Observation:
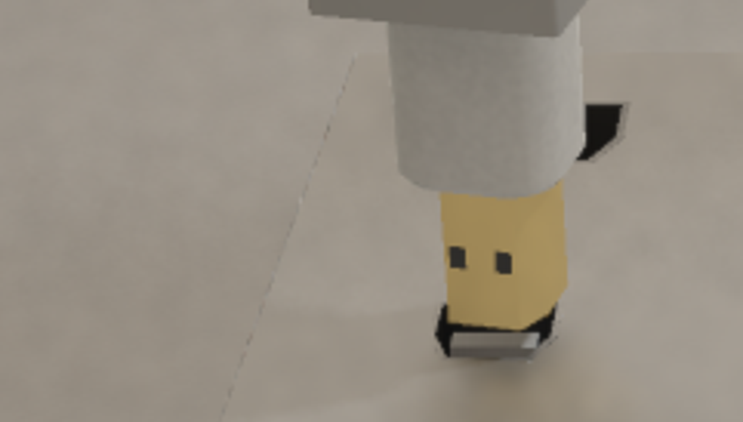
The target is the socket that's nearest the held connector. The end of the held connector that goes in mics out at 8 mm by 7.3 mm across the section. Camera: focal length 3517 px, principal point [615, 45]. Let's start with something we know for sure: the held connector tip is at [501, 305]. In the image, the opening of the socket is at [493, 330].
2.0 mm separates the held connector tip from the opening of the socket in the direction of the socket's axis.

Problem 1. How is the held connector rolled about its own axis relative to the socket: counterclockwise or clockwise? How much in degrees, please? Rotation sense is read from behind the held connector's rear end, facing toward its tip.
clockwise, 12.6 degrees

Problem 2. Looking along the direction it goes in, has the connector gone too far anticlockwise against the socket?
No

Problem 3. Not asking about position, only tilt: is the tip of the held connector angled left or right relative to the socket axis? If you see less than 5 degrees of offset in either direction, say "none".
none

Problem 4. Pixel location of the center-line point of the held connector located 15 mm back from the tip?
[489, 123]

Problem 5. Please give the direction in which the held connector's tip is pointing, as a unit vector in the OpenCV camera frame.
[0.04, 0.91, 0.42]

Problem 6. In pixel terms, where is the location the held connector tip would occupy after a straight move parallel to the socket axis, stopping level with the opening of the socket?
[503, 328]
